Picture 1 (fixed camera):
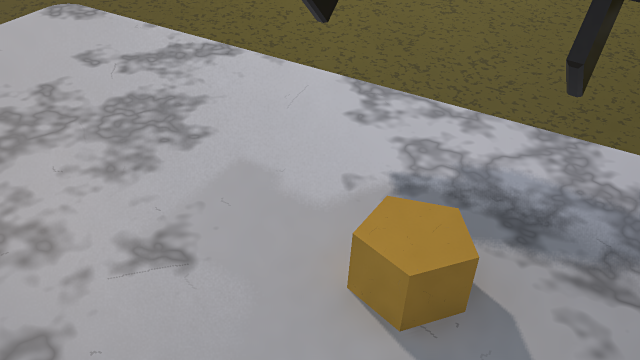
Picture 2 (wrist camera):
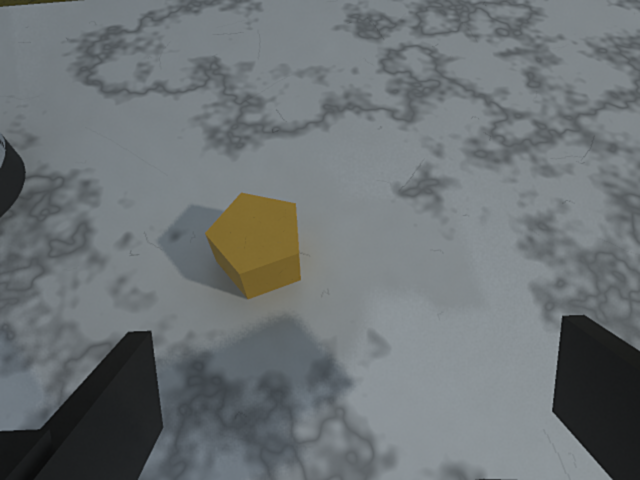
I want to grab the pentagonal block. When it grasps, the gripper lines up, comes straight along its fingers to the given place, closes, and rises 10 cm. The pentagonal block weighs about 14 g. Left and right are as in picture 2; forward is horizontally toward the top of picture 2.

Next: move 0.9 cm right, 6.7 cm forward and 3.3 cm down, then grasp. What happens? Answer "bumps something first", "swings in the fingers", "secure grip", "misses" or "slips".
bumps something first
